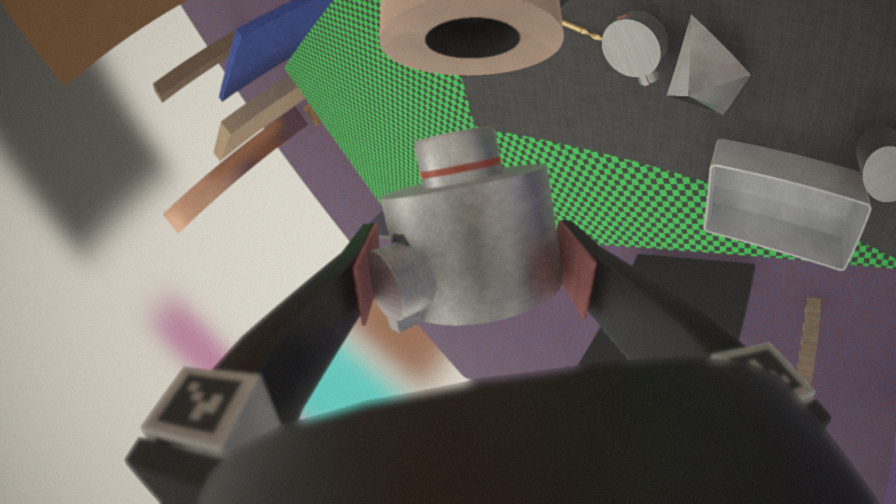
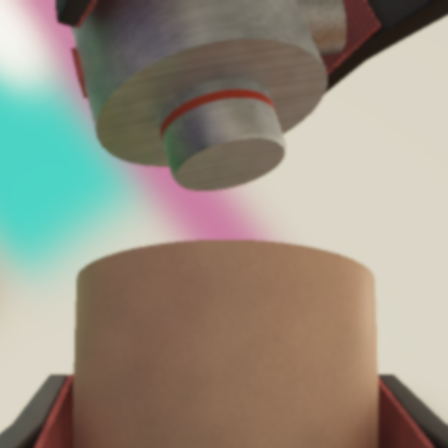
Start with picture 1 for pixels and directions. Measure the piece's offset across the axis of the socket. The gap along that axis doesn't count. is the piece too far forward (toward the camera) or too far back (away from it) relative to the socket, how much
too far back, 8.3 mm

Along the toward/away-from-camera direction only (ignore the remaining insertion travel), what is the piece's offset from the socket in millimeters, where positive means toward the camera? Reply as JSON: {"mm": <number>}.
{"mm": -8.3}

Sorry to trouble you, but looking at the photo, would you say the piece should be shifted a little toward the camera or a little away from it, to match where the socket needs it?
toward

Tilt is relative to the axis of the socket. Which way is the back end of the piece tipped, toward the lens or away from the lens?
Away from the lens

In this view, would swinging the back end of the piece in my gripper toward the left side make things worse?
No

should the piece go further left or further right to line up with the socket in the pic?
further right

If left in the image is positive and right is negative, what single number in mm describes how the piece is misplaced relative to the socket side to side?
+7.3 mm
